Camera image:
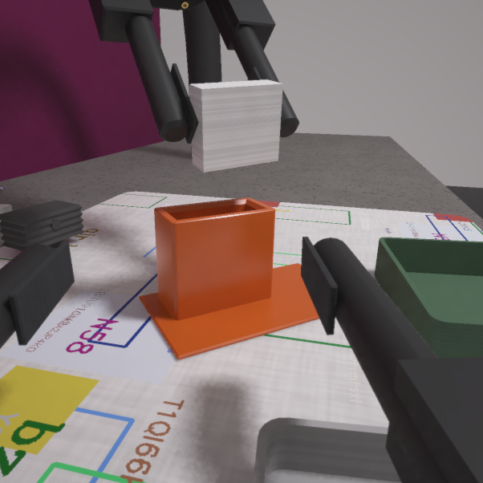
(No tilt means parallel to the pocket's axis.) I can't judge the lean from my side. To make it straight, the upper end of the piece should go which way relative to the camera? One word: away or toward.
away
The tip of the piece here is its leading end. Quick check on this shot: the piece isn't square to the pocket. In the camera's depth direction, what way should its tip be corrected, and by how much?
Toward the camera, 10°
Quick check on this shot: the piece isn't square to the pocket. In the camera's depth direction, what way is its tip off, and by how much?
Away from the camera, 10°
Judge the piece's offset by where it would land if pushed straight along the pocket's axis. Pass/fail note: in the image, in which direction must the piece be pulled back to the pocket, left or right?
Left
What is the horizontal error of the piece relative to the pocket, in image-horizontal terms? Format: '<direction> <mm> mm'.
right 10 mm
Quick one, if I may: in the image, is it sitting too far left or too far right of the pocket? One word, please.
right
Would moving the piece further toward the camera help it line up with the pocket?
Yes
